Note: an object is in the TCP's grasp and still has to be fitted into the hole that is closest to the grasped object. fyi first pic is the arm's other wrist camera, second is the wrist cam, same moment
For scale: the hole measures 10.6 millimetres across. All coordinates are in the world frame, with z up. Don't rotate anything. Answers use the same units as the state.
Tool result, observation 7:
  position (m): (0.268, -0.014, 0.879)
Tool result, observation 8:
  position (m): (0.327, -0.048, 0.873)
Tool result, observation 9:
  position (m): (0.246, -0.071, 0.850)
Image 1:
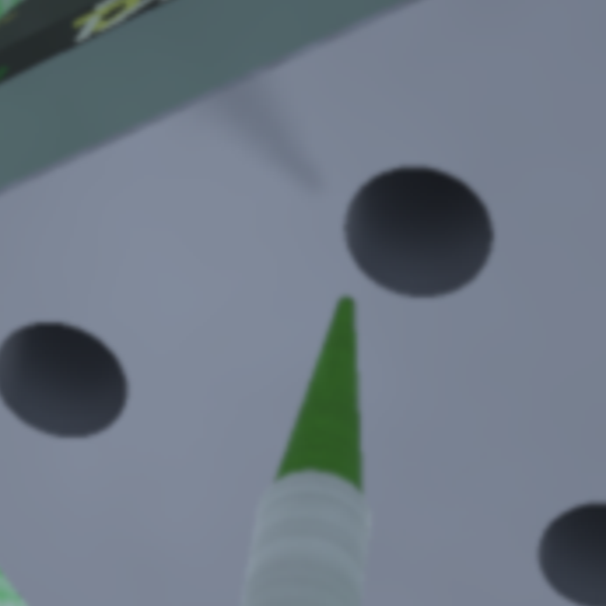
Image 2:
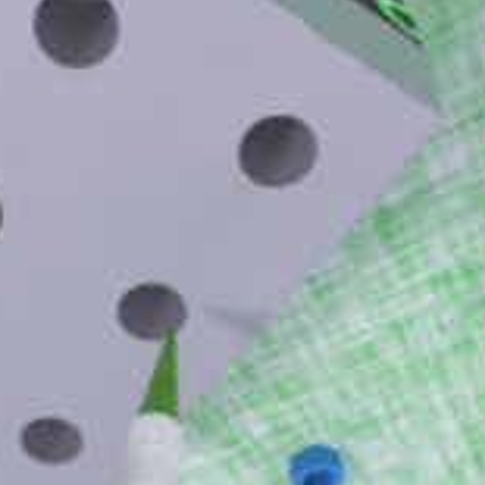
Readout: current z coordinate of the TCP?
0.850
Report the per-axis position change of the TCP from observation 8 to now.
(-0.081, -0.023, -0.023)
